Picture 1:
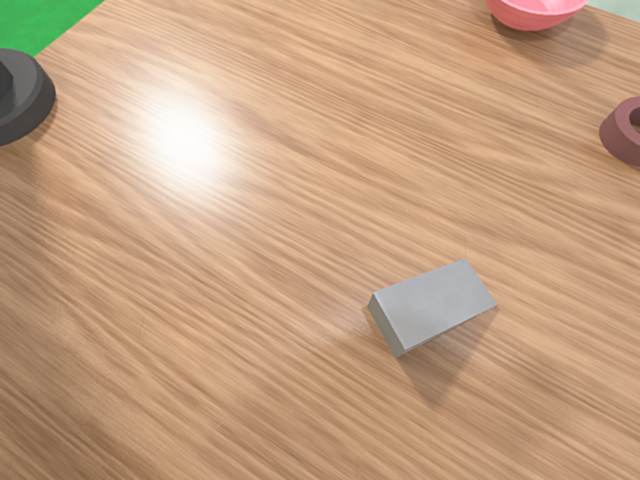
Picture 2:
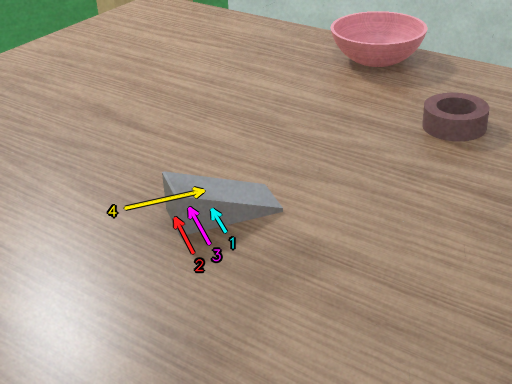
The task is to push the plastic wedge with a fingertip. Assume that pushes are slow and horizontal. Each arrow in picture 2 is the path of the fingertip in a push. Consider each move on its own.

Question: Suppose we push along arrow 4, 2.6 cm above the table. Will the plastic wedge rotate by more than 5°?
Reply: Yes.

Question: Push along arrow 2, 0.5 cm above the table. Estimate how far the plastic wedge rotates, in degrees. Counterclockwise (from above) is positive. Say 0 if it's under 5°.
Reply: -25
